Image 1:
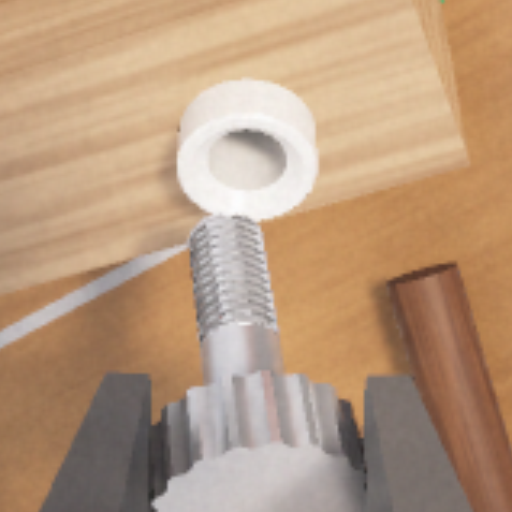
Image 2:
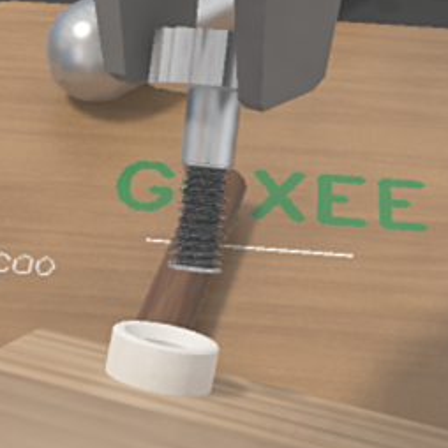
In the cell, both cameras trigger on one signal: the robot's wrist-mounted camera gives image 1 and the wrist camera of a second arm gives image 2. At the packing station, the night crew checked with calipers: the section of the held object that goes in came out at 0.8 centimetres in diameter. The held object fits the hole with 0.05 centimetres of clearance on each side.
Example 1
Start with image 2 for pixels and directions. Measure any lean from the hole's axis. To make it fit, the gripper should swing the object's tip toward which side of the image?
Left

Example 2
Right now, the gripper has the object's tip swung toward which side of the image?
Right

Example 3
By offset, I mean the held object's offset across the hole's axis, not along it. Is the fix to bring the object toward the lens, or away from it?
Away from the lens, 1 mm.

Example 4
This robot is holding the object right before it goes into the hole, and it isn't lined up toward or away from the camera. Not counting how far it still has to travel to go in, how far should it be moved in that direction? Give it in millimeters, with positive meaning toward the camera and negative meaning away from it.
-1 mm

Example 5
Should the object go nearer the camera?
No

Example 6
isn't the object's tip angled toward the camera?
yes

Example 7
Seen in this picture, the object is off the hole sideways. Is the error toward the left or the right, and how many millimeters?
Toward the right, 2 mm
